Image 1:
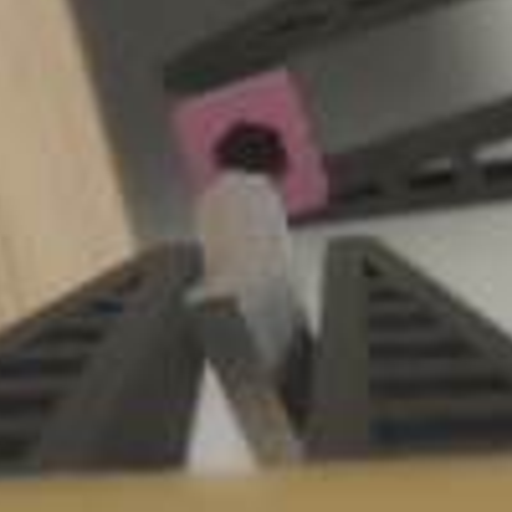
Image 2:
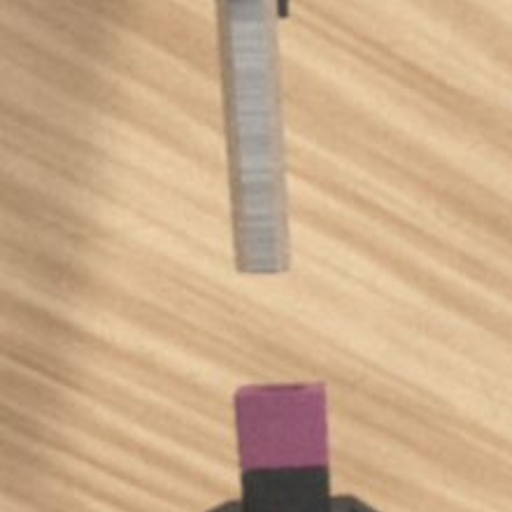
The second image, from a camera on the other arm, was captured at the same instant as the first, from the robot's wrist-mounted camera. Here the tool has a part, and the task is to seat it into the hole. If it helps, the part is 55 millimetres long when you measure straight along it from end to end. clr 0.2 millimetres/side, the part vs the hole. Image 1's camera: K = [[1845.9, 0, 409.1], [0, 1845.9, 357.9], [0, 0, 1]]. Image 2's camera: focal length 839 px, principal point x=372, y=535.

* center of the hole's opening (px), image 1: x=250, y=159
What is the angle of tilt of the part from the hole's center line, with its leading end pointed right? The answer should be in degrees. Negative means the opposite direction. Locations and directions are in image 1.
-3
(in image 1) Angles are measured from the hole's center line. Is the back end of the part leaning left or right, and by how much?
Right, 3°
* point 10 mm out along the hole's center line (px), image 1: x=248, y=175
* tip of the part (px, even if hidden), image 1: x=240, y=209
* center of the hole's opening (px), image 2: x=281, y=388
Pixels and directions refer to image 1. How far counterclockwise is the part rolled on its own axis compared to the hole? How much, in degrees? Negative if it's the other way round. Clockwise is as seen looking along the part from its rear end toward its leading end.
4
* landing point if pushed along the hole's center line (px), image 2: x=270, y=387
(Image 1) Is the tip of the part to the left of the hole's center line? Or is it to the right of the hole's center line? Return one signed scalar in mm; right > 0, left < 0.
-0.6
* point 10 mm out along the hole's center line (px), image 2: x=277, y=321
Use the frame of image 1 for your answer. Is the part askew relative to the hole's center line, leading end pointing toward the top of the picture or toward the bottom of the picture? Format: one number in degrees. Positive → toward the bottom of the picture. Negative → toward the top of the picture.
1
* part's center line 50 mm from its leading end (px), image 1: x=255, y=331
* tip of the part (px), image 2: x=263, y=272
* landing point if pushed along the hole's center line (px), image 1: x=245, y=178
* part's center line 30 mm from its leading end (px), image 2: x=248, y=43
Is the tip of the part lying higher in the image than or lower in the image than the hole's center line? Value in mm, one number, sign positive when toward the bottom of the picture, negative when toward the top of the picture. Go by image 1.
2.0
